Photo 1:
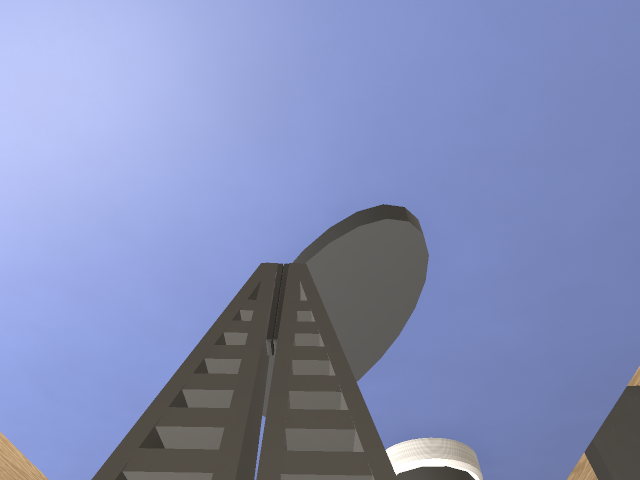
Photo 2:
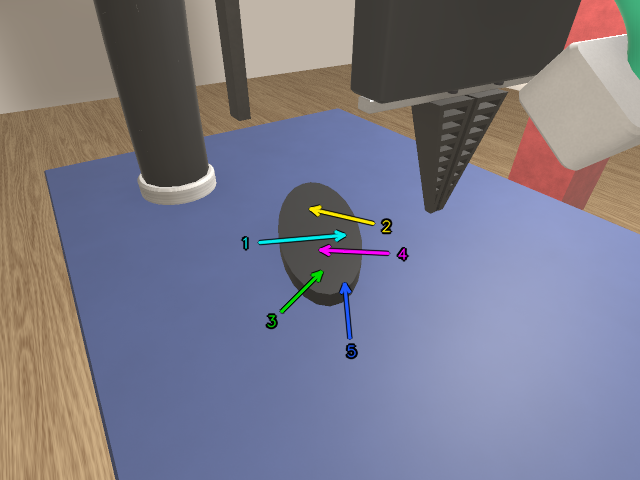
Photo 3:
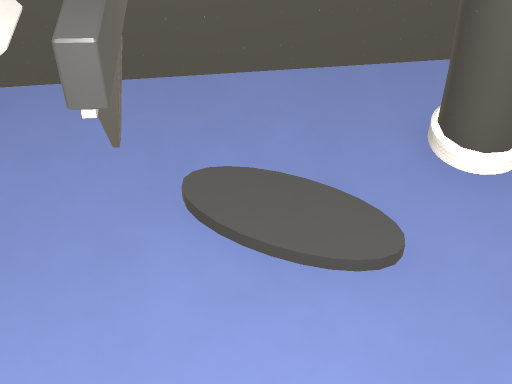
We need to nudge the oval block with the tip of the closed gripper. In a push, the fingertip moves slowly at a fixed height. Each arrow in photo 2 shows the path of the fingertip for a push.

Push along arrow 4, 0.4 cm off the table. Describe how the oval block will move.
It slides, and turns clockwise by about 20° (seen from above).
